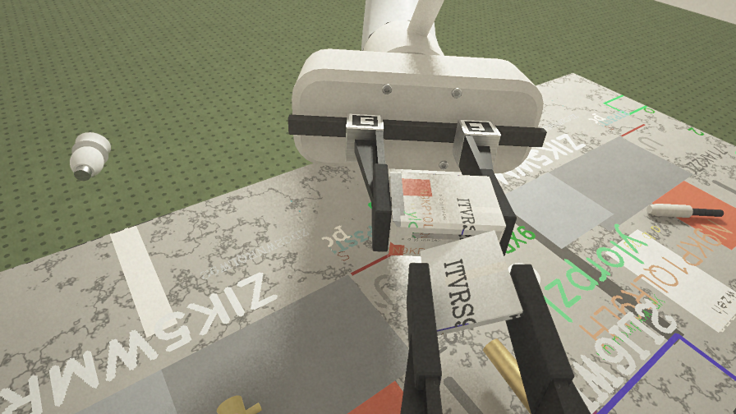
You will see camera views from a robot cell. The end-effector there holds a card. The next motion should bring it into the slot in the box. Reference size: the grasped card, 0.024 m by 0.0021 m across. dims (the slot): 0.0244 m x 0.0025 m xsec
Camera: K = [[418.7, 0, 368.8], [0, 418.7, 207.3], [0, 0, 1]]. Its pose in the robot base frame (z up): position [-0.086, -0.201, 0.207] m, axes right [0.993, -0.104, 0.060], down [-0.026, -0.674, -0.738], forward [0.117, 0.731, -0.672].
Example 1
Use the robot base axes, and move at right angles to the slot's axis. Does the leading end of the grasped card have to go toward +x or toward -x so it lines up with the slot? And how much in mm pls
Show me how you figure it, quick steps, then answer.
Move to the right ≈ -2.0 mm, along [0.94, -0.10, 0.32]
Move away from the viewer ≈ 0.0 mm, along [0.32, -0.04, -0.95]
x: -2.0 × 0.94 + 0.0 × 0.32 = -1.9 mm
So: -x, 1.9 mm
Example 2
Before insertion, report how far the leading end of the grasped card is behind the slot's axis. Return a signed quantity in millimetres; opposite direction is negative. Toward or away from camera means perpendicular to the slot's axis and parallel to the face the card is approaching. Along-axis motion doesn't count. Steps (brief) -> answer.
Leading end at (457, 242), slot at (449, 236)
Gap along the axis ≈ 3.1 mm
Pushed straight in, it lands at (455, 235)
Its miss has a component of 0.0 px toward the viewer
Scale that way ≈ 2.12 px/mm
Offset = 0.0 / 2.12 = 0.0 mm
So: 0.0
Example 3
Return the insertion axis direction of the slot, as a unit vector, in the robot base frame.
[0.11, 0.99, 0.00]
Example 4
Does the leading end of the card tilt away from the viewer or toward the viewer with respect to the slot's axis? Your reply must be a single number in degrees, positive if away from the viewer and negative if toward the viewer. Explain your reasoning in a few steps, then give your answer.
If it were straight, the card would be seen about 48° from end-on
It's seen about 42° from end-on
Its rear end leans 48 - 42 = 6° toward the viewer, so its leading end points away from the viewer
So: +6
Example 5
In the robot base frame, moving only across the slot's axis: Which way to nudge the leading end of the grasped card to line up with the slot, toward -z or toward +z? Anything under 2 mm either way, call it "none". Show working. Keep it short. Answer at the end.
Move to the right ≈ -2.0 mm, along [0.94, -0.10, 0.32]
Move away from the viewer ≈ 0.0 mm, along [0.32, -0.04, -0.95]
z: -2.0 × 0.32 + 0.0 × -0.95 = -0.6 mm
So: none
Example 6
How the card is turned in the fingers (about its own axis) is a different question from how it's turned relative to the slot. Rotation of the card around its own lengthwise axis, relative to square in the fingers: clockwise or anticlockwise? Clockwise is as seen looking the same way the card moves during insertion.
Anticlockwise
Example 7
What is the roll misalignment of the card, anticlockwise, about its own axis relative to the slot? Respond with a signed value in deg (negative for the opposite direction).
+26
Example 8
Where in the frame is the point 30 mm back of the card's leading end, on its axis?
(474, 318)
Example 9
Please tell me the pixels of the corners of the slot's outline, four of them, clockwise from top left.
(412, 232), (487, 235), (485, 241), (411, 237)
